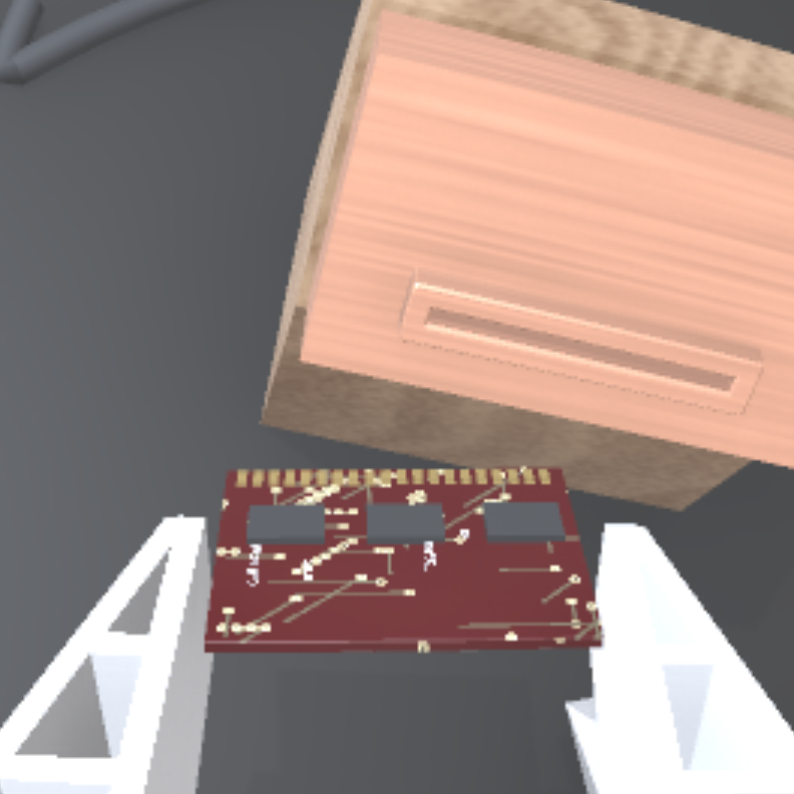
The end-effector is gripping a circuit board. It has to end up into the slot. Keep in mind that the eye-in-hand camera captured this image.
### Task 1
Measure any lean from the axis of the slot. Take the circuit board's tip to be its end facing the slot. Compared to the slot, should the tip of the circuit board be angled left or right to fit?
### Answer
Right.

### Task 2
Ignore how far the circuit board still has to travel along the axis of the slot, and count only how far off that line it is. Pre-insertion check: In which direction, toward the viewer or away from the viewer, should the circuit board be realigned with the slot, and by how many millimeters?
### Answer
Toward the viewer, 5 mm

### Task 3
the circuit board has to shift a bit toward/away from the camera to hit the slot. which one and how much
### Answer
toward, 5 mm

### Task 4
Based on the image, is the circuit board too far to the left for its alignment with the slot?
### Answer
Yes

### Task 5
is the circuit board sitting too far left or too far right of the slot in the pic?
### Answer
too far left

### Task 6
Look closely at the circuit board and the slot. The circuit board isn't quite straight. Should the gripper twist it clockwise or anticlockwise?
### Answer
clockwise

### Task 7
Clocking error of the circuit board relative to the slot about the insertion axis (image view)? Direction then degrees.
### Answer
CCW 13 deg

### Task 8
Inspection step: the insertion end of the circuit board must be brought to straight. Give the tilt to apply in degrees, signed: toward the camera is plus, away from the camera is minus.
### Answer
6°
